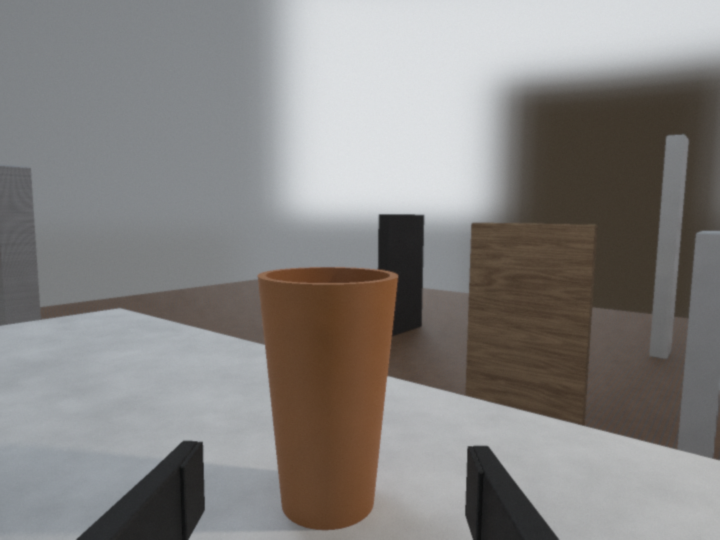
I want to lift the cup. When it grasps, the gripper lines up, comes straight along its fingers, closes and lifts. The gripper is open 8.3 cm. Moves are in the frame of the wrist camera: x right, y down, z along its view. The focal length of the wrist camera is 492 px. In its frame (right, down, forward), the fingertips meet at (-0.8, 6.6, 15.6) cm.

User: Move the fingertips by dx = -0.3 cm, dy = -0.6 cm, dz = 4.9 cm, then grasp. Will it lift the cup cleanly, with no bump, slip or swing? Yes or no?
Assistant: No

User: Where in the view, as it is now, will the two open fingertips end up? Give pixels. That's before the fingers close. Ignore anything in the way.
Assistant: (234, 411) and (433, 415)

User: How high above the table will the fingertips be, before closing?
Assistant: 5.5 cm
